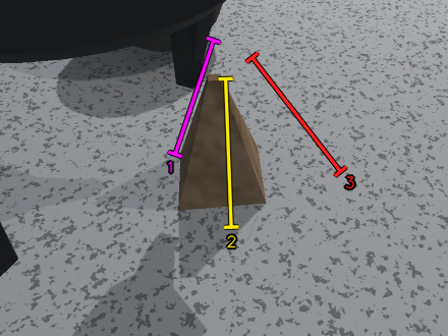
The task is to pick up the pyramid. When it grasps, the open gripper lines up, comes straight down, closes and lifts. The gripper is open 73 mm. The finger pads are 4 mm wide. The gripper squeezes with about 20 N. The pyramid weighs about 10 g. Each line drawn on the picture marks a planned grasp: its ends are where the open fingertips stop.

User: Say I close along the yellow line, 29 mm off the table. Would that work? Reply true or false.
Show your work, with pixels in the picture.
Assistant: Open fingertips: (225, 78) and (231, 227)
Way in: clear.
The fingers overlap it by 16 mm from their tips.
Width at the pads: 12 mm
Once gripped, the pads press on it about 20° from head-on.
Weight: about 10 g
Center of mass: (219, 151), 4 mm horizontally from the middle of where it's gripped
The pads can hold that.
Answer: true
